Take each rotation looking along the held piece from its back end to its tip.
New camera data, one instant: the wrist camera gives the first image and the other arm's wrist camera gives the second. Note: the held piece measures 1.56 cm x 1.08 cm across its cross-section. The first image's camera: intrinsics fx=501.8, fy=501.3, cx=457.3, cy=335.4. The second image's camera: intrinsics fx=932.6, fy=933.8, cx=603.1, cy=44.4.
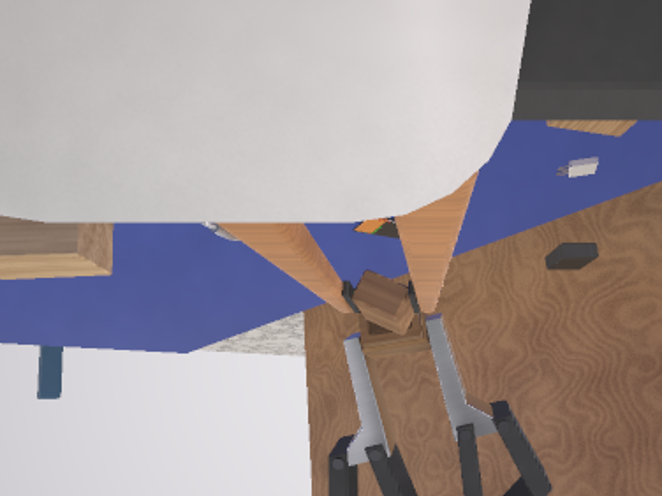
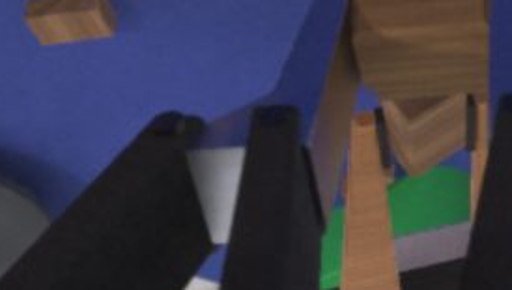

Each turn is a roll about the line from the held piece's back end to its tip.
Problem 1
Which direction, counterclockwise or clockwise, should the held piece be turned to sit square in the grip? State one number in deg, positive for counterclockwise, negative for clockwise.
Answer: 24

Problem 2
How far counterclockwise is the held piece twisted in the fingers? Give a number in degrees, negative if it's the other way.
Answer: -24

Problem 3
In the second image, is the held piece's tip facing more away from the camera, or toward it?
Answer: toward
